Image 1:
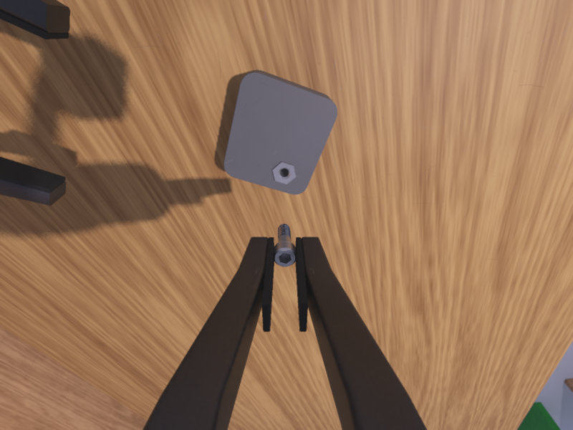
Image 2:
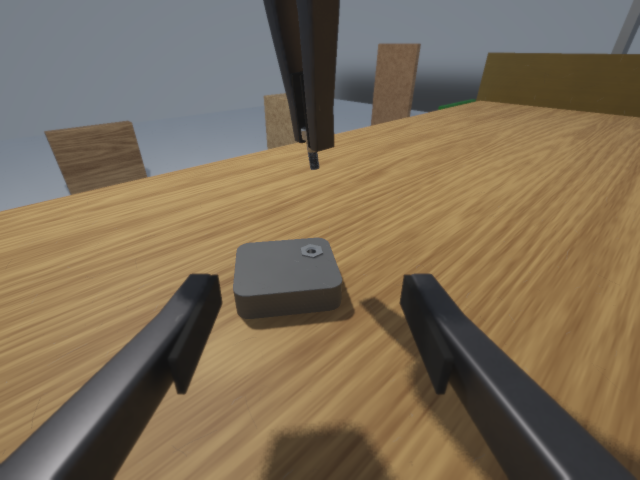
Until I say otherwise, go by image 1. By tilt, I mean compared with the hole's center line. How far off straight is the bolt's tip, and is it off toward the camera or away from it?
9°, away from the camera
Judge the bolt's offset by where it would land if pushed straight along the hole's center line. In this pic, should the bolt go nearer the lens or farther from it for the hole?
Nearer
